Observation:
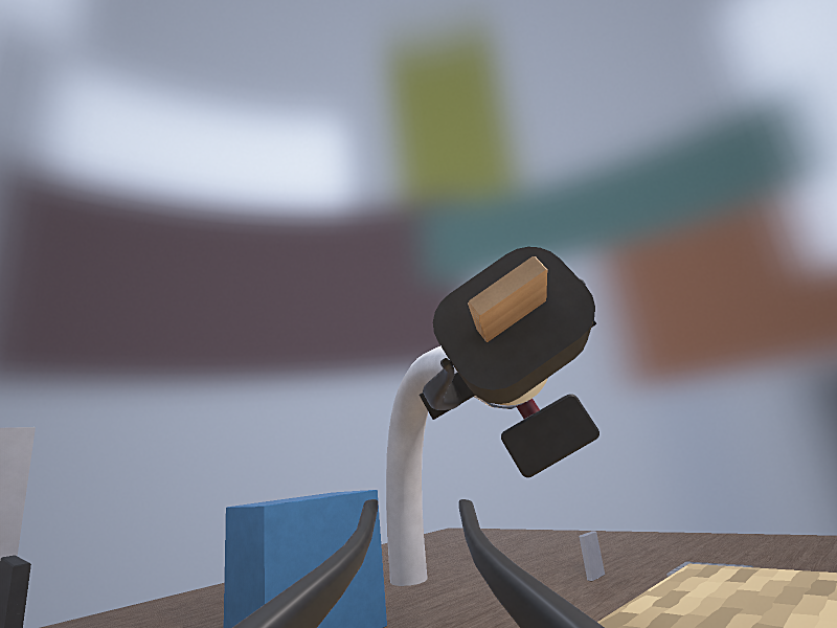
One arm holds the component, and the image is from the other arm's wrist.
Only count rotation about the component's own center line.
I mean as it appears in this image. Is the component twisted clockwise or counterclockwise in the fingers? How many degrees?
counterclockwise, 5.0 degrees

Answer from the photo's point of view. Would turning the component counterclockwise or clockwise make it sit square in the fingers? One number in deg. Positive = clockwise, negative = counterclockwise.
5.0
